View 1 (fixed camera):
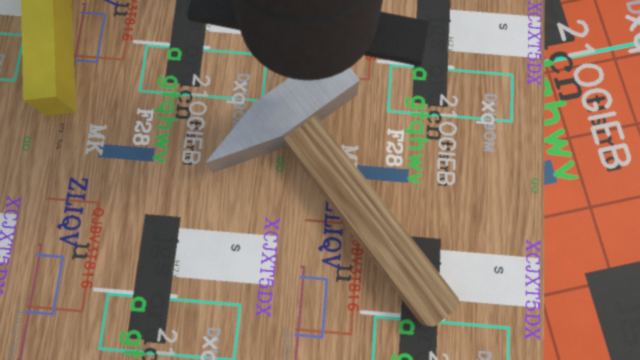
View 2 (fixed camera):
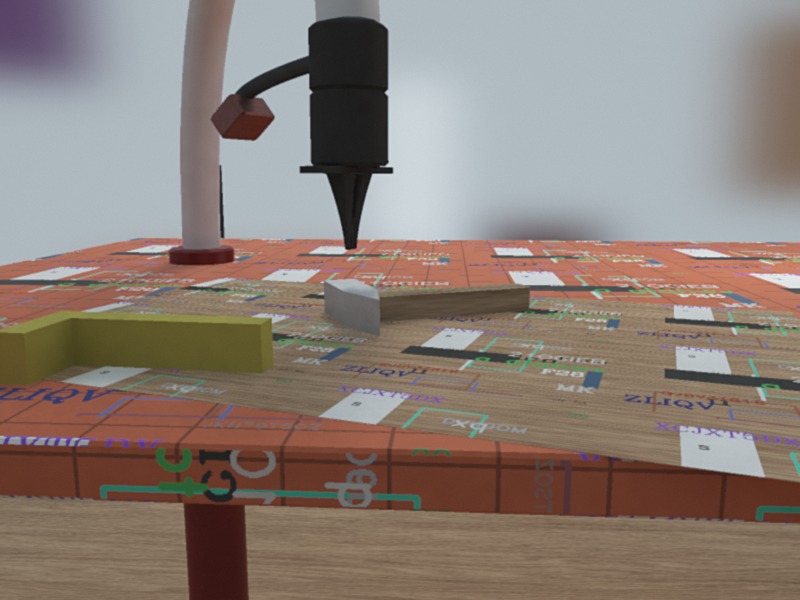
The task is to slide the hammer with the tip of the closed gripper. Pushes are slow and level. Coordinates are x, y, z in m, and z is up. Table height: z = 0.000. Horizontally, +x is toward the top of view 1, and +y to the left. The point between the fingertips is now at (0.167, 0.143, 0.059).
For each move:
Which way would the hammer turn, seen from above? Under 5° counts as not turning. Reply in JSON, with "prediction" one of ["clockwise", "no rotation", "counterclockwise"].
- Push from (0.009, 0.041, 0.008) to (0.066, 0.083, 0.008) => {"prediction": "no rotation"}
